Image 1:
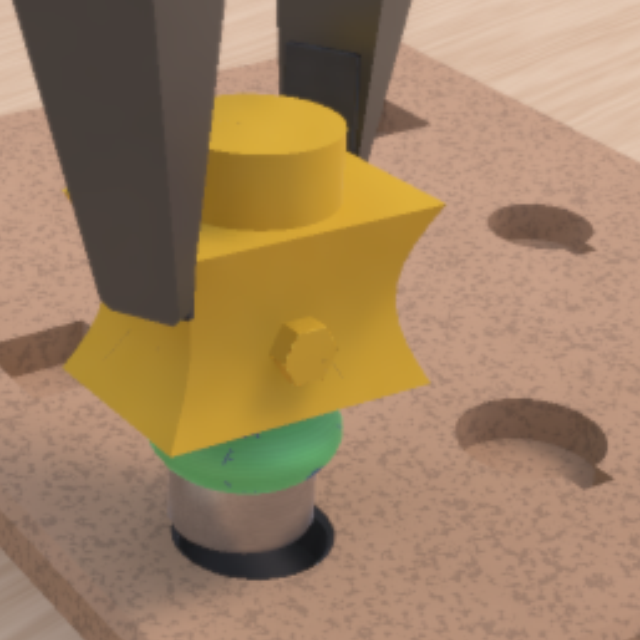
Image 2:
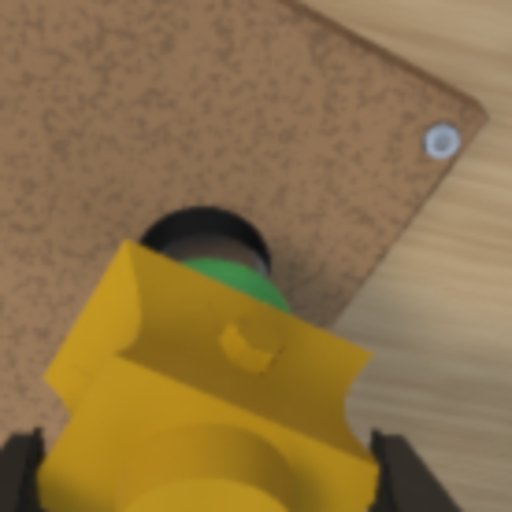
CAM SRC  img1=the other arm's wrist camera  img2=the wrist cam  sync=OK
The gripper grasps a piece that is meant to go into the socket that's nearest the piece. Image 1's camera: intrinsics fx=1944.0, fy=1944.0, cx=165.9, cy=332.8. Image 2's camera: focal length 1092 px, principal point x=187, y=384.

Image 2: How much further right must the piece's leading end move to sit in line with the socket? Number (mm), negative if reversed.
-0.7
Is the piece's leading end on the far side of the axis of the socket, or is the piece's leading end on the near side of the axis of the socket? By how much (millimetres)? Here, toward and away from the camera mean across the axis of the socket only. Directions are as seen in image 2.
1.7 mm to the far side
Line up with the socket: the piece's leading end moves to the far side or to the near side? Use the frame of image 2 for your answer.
Near side
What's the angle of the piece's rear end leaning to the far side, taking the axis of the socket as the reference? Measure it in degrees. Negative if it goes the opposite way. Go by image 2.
1
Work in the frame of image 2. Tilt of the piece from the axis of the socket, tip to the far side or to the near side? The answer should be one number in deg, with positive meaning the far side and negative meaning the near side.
-1
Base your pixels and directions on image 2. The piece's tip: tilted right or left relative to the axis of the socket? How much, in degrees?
3° right
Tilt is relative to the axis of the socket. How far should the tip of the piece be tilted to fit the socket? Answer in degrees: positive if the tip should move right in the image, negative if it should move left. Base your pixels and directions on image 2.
-3°
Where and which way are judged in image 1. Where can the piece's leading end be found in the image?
x=240, y=516
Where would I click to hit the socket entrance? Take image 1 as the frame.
x=252, y=531
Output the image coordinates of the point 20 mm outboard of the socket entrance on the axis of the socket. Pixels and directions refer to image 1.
x=258, y=404
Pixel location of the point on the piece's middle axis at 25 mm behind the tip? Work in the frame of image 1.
x=246, y=349
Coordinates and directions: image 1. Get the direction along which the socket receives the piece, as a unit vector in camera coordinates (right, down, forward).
[-0.02, 0.88, 0.48]
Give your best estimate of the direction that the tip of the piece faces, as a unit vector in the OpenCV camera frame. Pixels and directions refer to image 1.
[-0.02, 0.90, 0.44]
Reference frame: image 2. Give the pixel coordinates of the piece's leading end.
x=206, y=283
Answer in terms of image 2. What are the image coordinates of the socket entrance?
x=201, y=267
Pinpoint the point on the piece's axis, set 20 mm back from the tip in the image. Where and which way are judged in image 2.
x=206, y=360
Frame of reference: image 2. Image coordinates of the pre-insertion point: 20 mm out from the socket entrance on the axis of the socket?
x=206, y=339
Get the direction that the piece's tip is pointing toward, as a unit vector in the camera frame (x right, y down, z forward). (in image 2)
[0.02, -0.63, 0.77]
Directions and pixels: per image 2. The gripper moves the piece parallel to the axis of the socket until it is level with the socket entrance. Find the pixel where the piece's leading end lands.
x=206, y=275
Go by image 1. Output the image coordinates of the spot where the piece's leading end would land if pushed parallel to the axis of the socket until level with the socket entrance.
x=239, y=530
